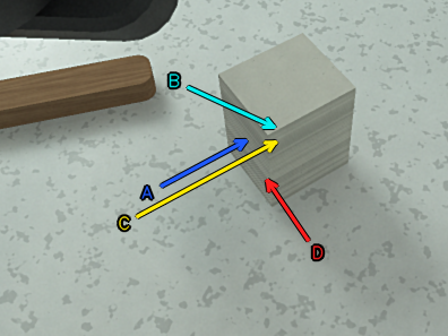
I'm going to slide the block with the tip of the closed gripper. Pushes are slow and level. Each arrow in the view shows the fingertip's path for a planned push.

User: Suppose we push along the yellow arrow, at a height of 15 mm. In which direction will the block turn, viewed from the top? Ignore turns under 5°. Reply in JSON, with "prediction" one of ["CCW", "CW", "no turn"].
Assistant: {"prediction": "no turn"}
